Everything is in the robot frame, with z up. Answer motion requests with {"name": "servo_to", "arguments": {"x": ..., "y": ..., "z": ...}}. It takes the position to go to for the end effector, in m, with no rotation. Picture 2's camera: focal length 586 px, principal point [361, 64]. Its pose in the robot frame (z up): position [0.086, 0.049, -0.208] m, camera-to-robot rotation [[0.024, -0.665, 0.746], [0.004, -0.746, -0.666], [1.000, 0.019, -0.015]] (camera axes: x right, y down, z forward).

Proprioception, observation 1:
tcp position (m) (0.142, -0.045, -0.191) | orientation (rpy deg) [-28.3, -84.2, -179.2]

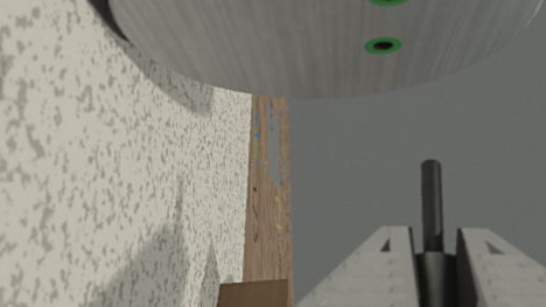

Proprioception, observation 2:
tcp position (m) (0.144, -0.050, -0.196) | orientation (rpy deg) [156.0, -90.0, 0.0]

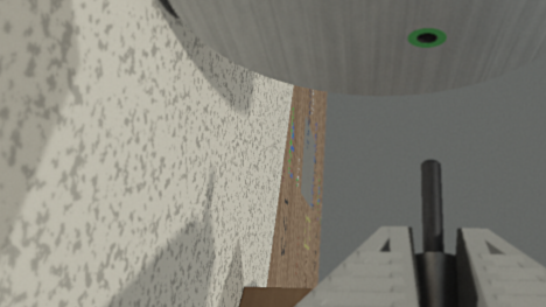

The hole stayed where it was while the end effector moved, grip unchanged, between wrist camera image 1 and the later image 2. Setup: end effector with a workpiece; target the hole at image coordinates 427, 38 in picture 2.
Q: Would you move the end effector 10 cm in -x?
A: {"name": "servo_to", "arguments": {"x": 0.044, "y": -0.050, "z": -0.196}}
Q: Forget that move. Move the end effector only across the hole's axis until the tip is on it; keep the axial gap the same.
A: {"name": "servo_to", "arguments": {"x": 0.144, "y": -0.050, "z": -0.196}}
